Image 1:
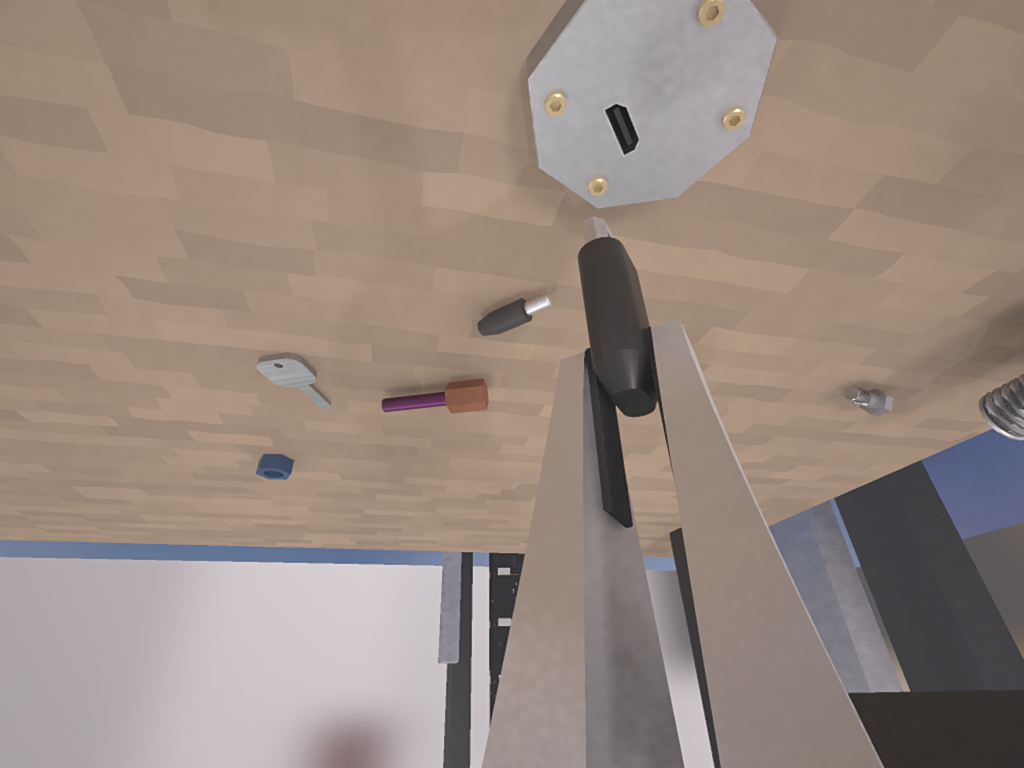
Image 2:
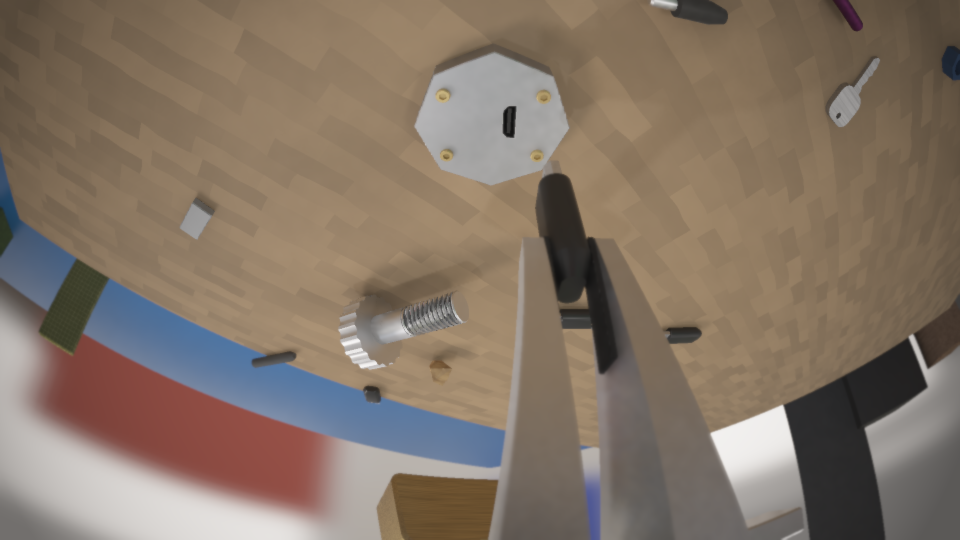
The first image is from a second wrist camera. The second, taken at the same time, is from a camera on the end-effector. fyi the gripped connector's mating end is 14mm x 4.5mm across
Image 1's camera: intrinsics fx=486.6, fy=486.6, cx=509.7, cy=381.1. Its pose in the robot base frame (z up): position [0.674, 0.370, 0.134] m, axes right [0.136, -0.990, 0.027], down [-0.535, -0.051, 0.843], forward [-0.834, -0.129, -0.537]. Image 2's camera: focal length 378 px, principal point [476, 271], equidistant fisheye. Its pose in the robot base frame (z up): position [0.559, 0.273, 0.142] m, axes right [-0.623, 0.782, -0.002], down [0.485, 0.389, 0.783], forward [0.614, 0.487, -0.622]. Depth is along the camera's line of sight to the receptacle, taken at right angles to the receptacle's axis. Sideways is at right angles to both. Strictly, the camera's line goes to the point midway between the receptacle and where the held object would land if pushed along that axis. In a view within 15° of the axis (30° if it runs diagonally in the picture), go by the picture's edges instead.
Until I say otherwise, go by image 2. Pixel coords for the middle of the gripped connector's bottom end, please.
[548, 177]
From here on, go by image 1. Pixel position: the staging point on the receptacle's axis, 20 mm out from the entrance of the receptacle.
[636, 176]
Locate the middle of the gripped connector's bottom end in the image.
[602, 237]
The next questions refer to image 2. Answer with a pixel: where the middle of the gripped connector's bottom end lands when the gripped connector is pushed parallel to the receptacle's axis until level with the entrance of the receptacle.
[535, 123]
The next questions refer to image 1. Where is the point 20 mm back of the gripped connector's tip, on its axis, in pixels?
[615, 303]
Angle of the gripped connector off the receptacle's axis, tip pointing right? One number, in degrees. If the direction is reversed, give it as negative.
0
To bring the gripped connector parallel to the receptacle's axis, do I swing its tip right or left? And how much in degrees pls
0 deg
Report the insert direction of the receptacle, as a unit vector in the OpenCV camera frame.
[-0.03, -0.84, 0.54]
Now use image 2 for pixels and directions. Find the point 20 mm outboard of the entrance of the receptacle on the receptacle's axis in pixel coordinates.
[512, 149]
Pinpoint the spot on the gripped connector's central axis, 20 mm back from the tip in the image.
[558, 221]
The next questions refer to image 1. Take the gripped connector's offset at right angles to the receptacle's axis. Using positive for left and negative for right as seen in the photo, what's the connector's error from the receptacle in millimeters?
+10.4 mm
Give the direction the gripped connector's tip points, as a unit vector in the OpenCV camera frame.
[-0.03, -0.84, 0.54]
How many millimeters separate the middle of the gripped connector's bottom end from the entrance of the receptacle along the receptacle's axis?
35.4 mm
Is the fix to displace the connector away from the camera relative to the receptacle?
No
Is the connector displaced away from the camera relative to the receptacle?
Yes
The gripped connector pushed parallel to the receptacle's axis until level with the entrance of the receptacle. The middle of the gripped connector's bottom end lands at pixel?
[585, 147]
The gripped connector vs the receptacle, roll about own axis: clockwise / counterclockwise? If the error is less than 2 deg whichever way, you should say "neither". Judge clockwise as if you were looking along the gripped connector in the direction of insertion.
neither
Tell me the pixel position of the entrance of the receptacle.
[623, 128]
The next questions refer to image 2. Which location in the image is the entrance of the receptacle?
[509, 122]
